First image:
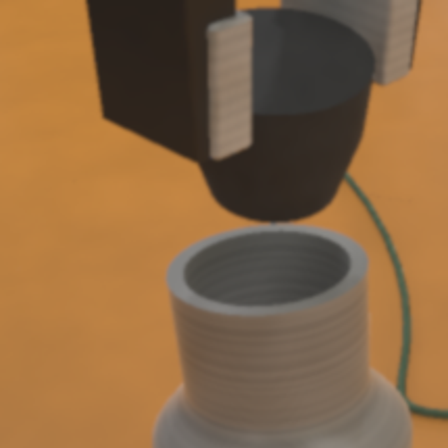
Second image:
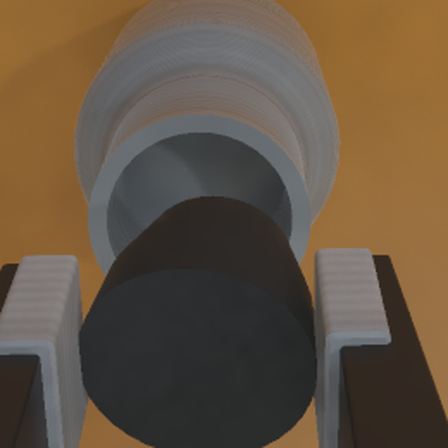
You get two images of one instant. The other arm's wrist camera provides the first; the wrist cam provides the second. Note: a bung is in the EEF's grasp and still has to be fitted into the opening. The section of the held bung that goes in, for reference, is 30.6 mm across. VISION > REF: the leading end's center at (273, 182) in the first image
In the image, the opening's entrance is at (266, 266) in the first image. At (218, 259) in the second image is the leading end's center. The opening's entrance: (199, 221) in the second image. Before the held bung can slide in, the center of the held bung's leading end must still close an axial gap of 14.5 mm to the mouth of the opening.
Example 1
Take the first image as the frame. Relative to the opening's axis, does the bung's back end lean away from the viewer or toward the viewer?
Toward

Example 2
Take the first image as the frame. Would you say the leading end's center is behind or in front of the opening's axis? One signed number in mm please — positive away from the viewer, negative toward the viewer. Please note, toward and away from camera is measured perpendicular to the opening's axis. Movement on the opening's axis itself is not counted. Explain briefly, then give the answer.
The first image: leading end at (273, 182), opening at (266, 266)
The second image: leading end at (218, 259), opening at (199, 221)
Let g be the gap along the axis, d the offset away from the first image's camera, and s the offset to the right in the first image
s ≈ 2.4 mm
In the first image it looks 14.1 mm out along the axis: 0.91 g + 0.42 d = 14.1
In the second image it looks 5.4 mm out along the axis: 0.4 g - 0.72 d + 0.57 s = 5.4
Solving: g = 14.4 mm, d = 2.4 mm
Answer: 2.4

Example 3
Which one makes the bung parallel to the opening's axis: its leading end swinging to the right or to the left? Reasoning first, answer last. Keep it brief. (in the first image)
Leading end at (273, 182)
20 mm back along its center line: (274, 73)
If it were straight, that would be at (263, 62)
The difference has a component of 9.4 px to the right
At about 6.12 px/mm, that's 9.4 / 6.12 = 1.5 mm
Its back end leans asin(1.5 / 20) = 4° that way, so its leading end points to the left
Answer: Right
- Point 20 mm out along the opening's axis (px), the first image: (257, 157)
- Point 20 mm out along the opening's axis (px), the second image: (194, 275)
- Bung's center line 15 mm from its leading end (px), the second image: (203, 327)
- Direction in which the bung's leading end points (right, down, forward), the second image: [0.08, -0.38, 0.92]
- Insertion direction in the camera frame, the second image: [-0.03, -0.16, 0.99]
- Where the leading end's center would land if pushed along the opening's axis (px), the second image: (220, 221)
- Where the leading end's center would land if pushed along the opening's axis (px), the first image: (279, 259)

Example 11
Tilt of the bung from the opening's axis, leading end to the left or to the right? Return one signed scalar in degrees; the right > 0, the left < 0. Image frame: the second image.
5

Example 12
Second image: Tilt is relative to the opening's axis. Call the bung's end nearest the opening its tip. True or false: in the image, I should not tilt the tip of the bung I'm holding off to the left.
False

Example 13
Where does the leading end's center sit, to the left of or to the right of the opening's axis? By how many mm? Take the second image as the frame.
3.4 mm right

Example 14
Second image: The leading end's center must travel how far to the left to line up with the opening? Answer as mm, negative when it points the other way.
3.4
